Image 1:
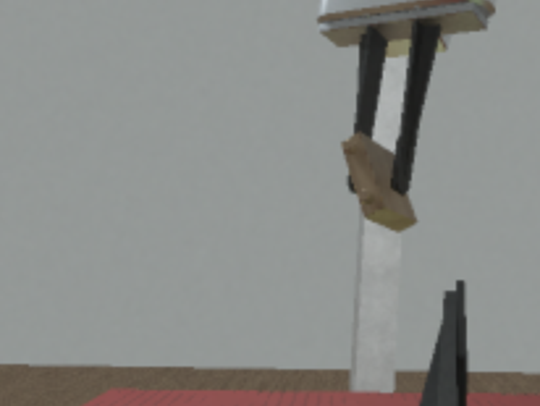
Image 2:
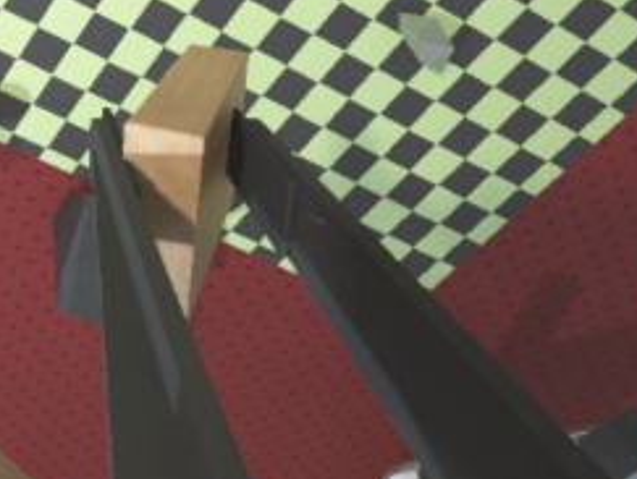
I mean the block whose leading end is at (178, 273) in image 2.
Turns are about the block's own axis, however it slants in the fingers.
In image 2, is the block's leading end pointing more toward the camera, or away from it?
away

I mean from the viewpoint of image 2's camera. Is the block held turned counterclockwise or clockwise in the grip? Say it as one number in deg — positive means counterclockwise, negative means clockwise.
-28
